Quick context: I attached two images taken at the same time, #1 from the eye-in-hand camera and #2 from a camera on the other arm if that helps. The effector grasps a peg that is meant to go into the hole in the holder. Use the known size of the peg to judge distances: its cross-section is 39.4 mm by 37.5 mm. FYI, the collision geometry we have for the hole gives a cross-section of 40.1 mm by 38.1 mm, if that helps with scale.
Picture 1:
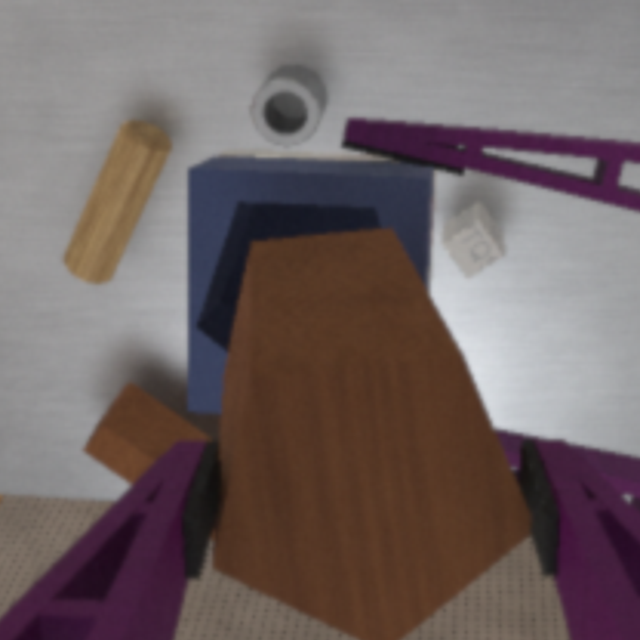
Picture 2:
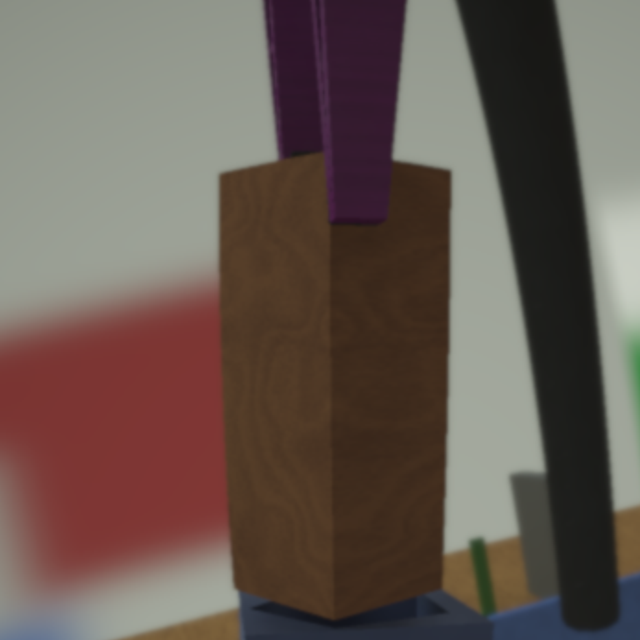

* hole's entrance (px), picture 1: [303, 298]
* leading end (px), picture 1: [330, 328]
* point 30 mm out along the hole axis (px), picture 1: [277, 338]
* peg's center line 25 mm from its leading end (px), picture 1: [340, 371]
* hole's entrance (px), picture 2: [352, 603]
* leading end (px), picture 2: [338, 576]
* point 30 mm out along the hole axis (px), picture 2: [350, 456]
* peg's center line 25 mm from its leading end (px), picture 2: [336, 450]
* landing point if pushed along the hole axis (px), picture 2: [339, 610]
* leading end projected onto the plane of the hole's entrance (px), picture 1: [335, 319]
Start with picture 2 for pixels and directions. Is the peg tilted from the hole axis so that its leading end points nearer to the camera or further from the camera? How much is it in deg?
11° further
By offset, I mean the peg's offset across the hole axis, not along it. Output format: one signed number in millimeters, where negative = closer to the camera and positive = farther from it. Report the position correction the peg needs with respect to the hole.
6.3
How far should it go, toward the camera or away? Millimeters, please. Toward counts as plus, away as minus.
-6.3 mm
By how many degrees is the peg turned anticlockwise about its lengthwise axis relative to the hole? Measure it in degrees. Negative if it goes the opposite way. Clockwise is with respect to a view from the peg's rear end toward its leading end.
+7
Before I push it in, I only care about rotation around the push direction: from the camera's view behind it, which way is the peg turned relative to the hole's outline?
Counterclockwise
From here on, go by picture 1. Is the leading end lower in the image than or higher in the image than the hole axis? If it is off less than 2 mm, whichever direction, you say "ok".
lower
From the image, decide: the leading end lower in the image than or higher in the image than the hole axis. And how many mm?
3.9 mm lower
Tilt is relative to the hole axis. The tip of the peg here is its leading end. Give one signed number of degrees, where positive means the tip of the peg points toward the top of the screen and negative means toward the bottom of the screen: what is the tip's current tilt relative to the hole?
2
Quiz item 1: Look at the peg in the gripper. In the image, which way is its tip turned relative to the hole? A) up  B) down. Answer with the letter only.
A
